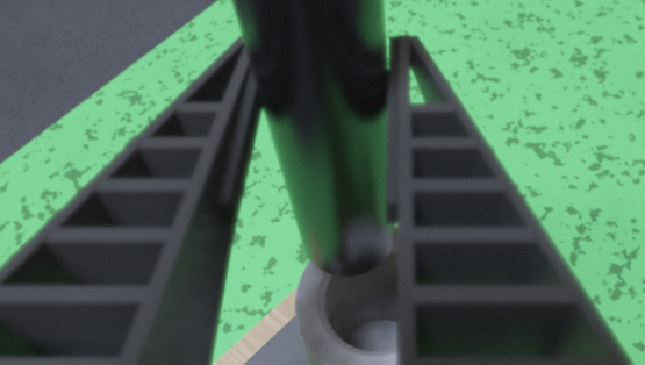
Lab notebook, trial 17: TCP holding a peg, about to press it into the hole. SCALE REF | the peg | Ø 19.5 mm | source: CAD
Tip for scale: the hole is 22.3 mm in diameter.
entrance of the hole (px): (376, 295)
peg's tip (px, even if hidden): (349, 236)
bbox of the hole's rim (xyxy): [323, 247, 429, 348]
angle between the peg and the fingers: 87 degrees
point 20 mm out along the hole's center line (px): (372, 247)
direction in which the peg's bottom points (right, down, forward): [0.02, 0.67, 0.74]
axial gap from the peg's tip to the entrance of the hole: 10.3 mm
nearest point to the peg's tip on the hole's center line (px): (374, 272)
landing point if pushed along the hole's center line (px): (353, 260)

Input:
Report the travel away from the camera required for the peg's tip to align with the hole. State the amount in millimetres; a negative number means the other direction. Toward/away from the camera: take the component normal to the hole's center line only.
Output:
-8.8

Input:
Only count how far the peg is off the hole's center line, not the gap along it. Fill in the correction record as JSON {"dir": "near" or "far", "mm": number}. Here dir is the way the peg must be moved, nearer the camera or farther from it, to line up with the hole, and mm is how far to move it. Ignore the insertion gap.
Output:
{"dir": "near", "mm": 8.8}

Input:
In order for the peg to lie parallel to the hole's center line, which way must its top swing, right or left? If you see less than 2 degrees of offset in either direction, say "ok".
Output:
ok

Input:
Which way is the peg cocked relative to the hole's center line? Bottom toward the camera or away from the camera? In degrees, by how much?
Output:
away, 1 degree

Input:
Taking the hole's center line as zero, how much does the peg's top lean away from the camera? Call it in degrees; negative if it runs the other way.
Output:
-1
